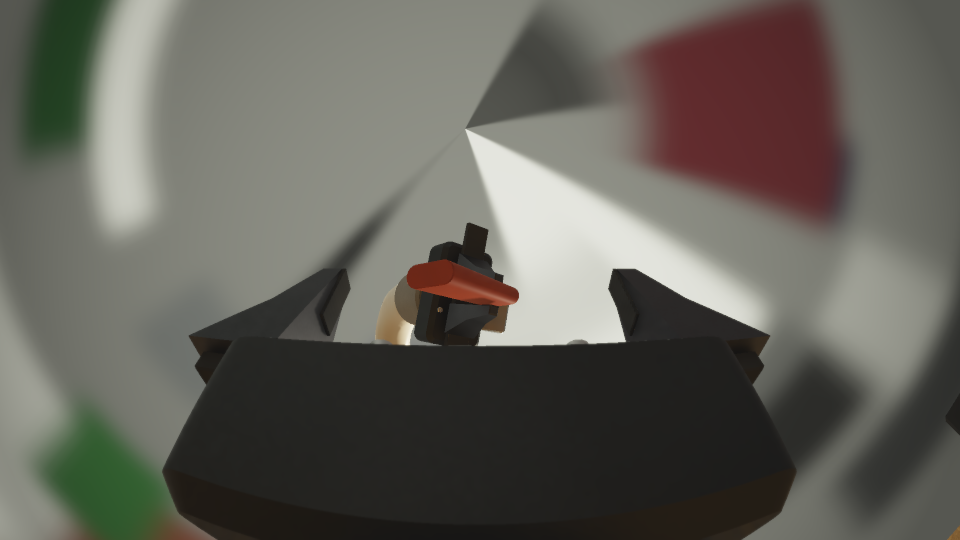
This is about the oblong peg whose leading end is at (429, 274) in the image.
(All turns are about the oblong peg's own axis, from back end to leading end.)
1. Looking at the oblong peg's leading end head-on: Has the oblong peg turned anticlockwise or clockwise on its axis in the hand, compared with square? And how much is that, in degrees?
12° anticlockwise
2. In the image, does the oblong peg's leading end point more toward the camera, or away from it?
Toward
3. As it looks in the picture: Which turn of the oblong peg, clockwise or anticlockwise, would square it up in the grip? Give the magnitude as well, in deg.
12° clockwise
